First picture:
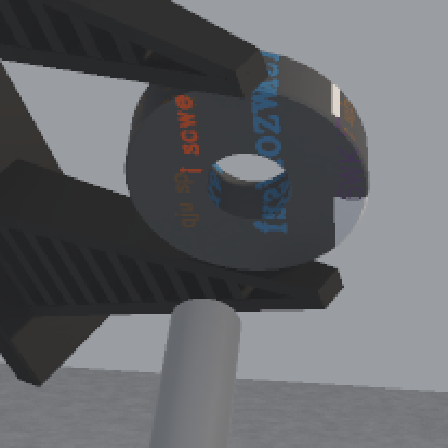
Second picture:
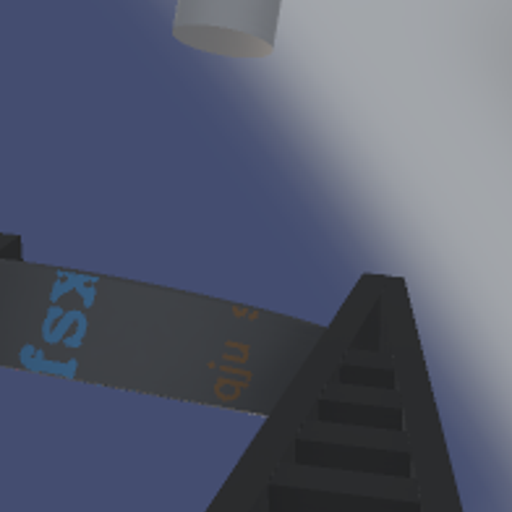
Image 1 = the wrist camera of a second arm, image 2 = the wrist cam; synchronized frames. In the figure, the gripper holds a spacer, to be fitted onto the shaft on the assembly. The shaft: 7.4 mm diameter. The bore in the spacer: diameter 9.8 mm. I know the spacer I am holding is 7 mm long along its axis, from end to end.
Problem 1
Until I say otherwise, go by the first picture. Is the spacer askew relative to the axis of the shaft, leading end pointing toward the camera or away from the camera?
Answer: Away
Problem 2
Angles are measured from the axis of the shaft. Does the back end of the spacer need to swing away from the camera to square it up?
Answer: Yes
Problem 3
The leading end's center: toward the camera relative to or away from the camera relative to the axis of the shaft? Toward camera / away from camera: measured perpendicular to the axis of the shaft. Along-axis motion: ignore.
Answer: Toward
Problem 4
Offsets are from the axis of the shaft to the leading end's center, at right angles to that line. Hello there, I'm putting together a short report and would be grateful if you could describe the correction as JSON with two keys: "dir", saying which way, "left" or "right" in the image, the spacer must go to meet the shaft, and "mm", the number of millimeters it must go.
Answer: {"dir": "left", "mm": 2.7}
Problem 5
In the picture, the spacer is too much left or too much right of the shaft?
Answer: Too much right
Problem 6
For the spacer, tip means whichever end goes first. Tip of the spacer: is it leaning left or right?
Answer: Right.
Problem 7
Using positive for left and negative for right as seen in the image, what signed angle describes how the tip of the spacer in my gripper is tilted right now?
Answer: -2°
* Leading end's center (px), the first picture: [249, 187]
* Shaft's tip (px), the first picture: [206, 323]
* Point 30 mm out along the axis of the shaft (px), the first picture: [229, 155]
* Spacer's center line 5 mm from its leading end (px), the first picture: [250, 159]
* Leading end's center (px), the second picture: [162, 301]
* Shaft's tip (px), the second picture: [222, 41]
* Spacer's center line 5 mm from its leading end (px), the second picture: [146, 368]
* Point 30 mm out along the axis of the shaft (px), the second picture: [150, 453]
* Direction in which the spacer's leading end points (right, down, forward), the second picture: [0.18, -0.96, 0.21]
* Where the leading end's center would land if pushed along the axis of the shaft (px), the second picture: [206, 56]
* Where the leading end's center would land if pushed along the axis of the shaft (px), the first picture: [236, 299]
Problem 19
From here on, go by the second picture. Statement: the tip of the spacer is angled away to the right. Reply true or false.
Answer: true
